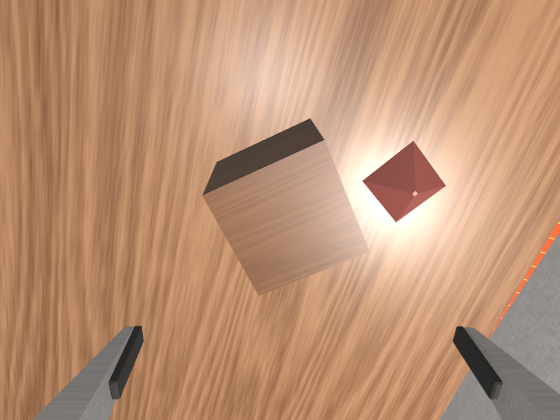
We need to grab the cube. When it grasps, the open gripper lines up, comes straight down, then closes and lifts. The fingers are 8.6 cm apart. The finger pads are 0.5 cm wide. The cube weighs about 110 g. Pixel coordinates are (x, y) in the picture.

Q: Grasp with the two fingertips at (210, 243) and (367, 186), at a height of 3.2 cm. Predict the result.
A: It's held firmly, and lifts cleanly.
